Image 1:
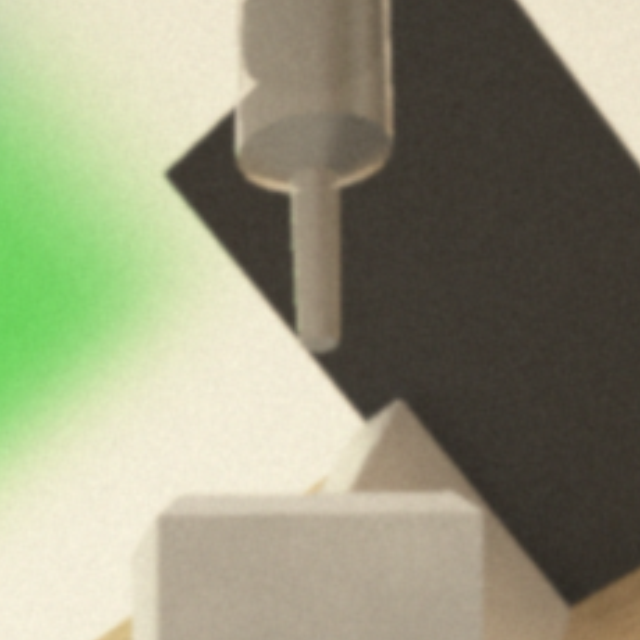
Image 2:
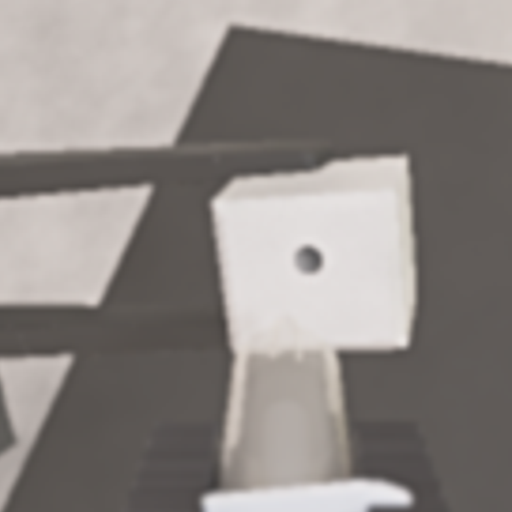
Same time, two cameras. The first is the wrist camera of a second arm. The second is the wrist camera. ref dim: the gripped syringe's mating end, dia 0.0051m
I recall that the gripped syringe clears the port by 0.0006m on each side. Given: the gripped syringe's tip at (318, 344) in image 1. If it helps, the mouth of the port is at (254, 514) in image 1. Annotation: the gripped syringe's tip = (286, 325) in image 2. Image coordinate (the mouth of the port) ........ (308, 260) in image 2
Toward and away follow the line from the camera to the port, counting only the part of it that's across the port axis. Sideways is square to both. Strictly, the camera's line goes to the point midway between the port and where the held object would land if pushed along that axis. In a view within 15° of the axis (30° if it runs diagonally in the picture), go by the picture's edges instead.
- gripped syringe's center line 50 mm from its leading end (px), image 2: (286, 458)
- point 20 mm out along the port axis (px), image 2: (290, 293)
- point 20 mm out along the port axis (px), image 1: (253, 329)
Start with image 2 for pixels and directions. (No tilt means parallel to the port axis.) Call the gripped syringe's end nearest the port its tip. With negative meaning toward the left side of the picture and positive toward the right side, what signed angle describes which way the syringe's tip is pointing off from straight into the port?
-9°
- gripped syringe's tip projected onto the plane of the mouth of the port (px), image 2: (301, 293)
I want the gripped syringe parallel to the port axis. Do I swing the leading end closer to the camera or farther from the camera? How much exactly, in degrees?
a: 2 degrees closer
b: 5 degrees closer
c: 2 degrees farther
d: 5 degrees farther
b
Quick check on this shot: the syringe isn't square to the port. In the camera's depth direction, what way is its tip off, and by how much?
Away from the camera, 5°
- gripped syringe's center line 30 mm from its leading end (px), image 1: (312, 83)
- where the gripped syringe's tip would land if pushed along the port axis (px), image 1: (318, 511)
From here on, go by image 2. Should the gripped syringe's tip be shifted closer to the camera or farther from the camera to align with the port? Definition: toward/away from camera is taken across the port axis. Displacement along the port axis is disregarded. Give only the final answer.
closer
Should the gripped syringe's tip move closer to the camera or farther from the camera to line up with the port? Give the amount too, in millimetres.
closer, 7 mm
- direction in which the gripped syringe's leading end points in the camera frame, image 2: [0.00, -0.37, 0.93]
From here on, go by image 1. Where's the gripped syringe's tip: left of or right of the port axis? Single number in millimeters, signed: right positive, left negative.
+7
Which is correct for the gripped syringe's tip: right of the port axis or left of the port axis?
right
